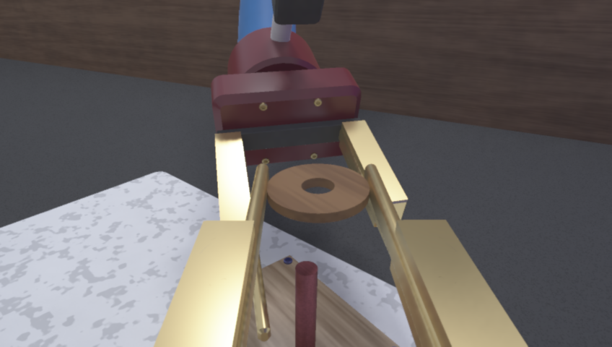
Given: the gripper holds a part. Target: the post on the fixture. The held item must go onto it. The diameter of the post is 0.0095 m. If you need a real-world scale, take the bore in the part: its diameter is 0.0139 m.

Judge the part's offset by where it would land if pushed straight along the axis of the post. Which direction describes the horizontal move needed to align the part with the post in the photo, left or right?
Left
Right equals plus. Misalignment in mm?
4.1 mm
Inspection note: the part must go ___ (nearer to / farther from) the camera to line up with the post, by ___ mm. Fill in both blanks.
Nearer to, 14.5 mm
